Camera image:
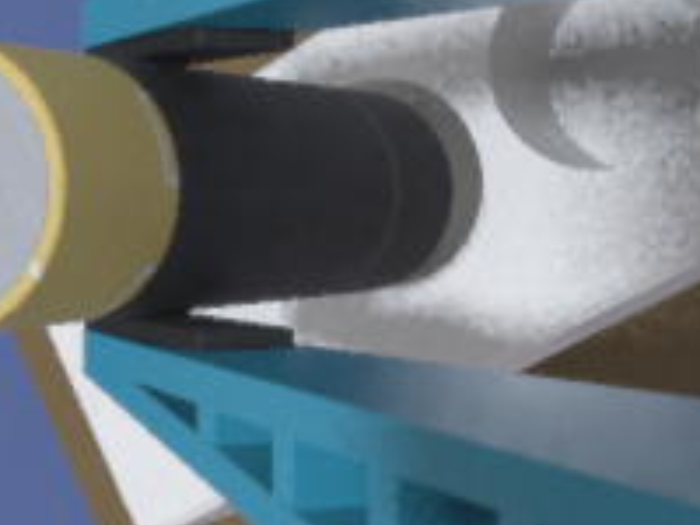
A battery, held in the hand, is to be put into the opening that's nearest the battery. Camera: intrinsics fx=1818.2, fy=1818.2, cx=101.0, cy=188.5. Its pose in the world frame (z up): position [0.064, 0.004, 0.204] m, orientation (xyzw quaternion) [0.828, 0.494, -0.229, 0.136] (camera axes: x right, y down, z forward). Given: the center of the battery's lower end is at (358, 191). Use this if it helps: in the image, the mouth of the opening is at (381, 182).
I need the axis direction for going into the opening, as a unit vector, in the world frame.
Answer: [0.00, 0.00, -1.00]
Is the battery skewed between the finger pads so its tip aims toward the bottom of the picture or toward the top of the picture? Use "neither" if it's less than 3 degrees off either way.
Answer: neither
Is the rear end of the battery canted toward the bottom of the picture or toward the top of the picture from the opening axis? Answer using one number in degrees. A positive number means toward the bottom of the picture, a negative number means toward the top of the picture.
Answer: 0
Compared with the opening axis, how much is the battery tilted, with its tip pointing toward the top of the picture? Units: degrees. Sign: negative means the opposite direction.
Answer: 0
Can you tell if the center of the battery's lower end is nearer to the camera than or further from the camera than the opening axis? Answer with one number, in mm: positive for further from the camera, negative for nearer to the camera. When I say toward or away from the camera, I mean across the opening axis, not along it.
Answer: -2.7
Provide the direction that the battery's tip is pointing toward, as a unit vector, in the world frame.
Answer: [0.01, 0.00, -1.00]
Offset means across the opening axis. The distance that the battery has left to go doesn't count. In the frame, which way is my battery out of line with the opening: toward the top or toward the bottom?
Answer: bottom
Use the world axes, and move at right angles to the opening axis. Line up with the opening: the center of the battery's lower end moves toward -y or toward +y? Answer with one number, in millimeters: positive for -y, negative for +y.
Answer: +2.0
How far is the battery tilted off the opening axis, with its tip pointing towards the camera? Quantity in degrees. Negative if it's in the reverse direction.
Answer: 0
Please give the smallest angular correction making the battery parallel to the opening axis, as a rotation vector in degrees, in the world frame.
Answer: [0, 0, 0]
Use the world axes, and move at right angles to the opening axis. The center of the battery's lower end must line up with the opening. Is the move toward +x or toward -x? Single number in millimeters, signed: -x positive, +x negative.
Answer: +2.0
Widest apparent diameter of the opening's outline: 209 px
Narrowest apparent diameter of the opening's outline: 195 px
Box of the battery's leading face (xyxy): [268, 92, 453, 291]
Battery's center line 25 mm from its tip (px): (234, 190)
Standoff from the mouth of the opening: 12.2 mm
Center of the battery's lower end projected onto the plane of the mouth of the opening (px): (408, 191)
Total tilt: 0 degrees
